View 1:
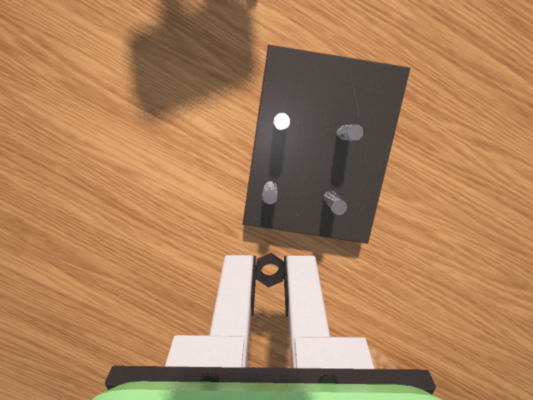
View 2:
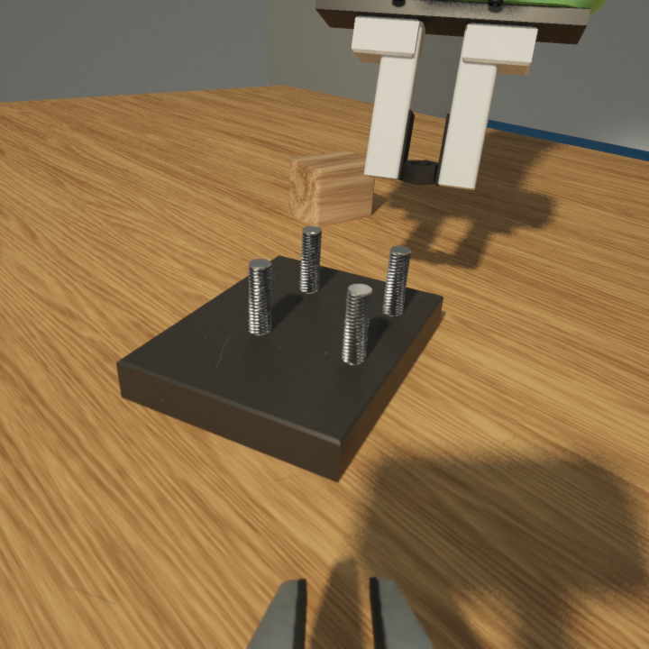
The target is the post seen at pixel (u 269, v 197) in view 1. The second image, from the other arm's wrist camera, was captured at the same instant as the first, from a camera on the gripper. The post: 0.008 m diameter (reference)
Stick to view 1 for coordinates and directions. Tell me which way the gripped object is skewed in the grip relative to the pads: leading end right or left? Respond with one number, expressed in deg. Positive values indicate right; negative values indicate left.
-3
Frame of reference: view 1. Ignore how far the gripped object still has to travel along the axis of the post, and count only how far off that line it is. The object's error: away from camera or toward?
Away from the camera.
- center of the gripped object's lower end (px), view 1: (269, 266)
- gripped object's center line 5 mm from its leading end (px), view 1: (270, 271)
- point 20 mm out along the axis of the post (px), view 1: (269, 206)
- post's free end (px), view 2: (400, 249)
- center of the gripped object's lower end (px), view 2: (419, 180)
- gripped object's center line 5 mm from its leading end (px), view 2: (420, 168)
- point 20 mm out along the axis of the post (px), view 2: (407, 195)
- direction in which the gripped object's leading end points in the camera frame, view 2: [0.00, 0.88, 0.47]
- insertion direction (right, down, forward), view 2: [-0.06, 0.87, 0.50]
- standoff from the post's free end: 17.6 mm
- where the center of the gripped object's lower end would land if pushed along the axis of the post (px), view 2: (414, 223)
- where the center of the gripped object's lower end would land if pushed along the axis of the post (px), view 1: (269, 252)
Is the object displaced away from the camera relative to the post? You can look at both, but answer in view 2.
Yes
